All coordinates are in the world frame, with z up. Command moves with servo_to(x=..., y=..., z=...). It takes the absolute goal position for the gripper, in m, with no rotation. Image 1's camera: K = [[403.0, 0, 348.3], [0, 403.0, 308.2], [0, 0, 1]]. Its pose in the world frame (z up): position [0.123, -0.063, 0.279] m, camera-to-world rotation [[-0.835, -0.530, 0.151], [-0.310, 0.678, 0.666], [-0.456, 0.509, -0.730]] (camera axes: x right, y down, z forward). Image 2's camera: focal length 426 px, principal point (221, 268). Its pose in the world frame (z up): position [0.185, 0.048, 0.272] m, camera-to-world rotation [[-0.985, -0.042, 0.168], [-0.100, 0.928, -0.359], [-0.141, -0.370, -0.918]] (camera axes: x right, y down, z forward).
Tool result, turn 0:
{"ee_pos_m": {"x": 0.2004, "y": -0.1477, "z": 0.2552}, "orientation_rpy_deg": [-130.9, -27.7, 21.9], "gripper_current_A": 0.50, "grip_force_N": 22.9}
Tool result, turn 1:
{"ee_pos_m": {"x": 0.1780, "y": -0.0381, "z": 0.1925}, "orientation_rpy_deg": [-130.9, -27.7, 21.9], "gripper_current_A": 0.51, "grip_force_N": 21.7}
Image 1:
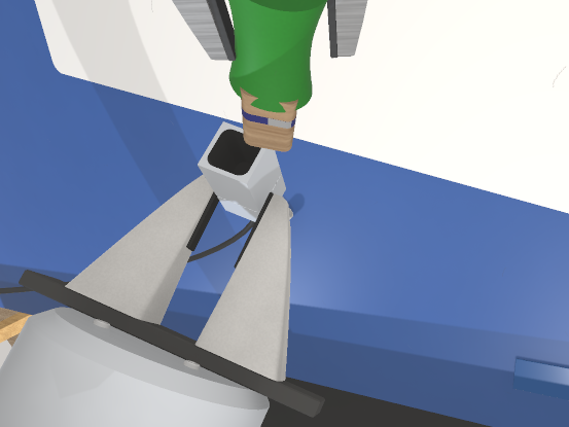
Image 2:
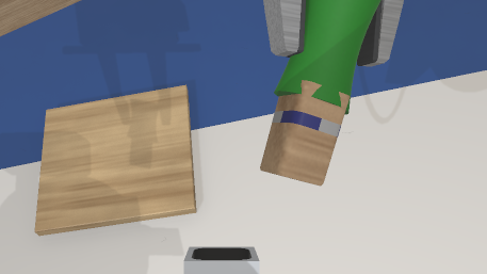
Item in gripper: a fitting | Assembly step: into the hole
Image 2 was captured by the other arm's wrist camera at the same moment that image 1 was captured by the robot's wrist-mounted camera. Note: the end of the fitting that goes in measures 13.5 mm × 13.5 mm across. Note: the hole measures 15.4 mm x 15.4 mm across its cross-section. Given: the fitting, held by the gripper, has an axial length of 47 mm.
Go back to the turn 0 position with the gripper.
servo_to(x=0.2004, y=-0.1477, z=0.2552)
